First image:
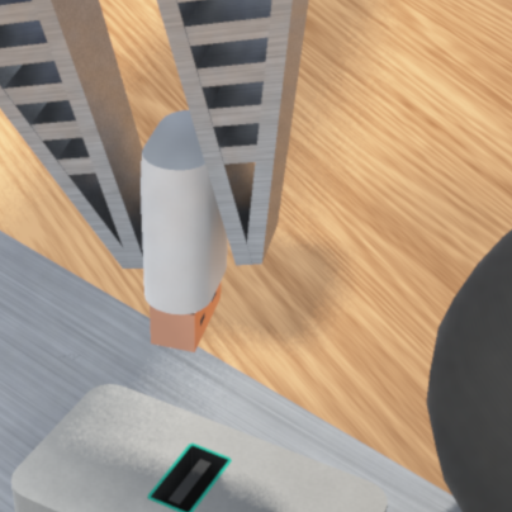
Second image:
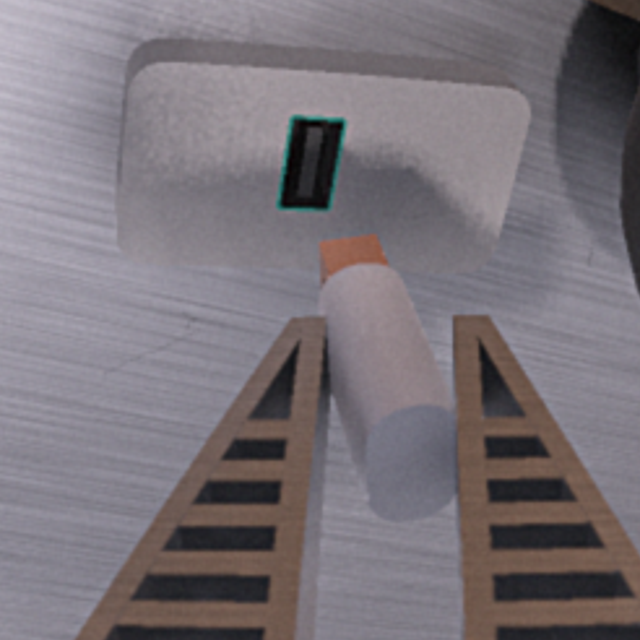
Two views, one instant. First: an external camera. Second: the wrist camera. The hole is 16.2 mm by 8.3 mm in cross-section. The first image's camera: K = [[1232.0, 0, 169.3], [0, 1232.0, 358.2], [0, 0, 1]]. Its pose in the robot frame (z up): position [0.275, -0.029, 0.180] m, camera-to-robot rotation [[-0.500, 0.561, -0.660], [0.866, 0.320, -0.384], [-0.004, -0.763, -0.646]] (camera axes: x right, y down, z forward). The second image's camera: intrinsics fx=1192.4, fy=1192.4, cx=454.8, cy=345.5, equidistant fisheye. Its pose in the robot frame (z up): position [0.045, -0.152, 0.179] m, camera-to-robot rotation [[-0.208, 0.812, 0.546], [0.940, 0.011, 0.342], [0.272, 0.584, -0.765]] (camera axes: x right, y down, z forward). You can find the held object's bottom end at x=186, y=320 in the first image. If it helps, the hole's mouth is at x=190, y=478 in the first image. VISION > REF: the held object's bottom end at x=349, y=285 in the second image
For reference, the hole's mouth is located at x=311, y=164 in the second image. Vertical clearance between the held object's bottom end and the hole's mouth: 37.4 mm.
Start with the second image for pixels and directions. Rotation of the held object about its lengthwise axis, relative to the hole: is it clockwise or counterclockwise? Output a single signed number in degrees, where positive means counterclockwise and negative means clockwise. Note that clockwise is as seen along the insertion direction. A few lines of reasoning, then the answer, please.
Across its leading end, its midline runs from x=320, y=289 to x=377, y=281
Matched to the hole, that would run from x=321, y=284 to x=376, y=286
So it's rolled about 12° counterclockwise
So: +12

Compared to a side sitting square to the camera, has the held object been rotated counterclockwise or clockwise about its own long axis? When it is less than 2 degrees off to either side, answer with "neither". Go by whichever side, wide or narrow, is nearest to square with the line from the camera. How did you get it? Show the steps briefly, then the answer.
Across its leading end, its midline runs from x=320, y=289 to x=377, y=281
Square to the camera, that would run from x=321, y=295 to x=376, y=275
So it's rolled about 14° clockwise
So: clockwise

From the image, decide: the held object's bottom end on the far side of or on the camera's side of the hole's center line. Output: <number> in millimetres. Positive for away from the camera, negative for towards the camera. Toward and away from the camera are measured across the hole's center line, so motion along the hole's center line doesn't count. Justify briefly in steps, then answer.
The second image: leading end at x=349, y=285, hole at x=311, y=164
The first image: leading end at x=186, y=320, hole at x=190, y=478
Let g be the gap along the axis, d the offset away from the second image's camera, and s the offset to the right in the second image
s ≈ -0.9 mm
In the second image it looks 17.1 mm out along the axis: 0.49 g + 0.87 d = 17.1
In the first image it looks 27.1 mm out along the axis: 0.7 g - 0.72 d - 0.03 s = 27.1
Solving: g = 37.3 mm, d = -1.3 mm
So: -1.3

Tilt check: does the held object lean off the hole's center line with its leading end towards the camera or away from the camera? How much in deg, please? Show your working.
Leading end at x=349, y=285
30 mm back along its center line: x=400, y=430
If it were straight, that would be at x=401, y=426
The difference has a component of 3.1 px away from the camera
At about 6.33 px/mm, that's 3.1 / 6.33 = 0.5 mm
Its rear end leans asin(0.5 / 30) = 1° that way, so its leading end points towards the camera
So: towards, 1 degree
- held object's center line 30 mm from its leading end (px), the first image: x=185, y=173
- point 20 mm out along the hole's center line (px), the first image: x=190, y=401
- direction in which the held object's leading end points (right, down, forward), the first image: [0.01, 0.75, 0.66]
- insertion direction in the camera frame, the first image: [0.00, 0.76, 0.65]
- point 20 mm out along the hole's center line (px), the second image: x=334, y=226
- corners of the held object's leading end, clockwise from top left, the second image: x=317, y=240, x=375, y=232, x=378, y=327, x=323, y=335
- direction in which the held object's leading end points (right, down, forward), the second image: [-0.27, -0.60, 0.75]
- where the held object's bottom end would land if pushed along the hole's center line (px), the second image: x=303, y=159
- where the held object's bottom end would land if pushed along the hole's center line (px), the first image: x=185, y=472

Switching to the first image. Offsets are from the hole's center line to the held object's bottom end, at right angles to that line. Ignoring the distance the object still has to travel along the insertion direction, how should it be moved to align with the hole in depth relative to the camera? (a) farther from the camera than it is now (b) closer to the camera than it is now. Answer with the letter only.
b

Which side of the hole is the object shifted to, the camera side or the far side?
The far side, 1.5 mm.
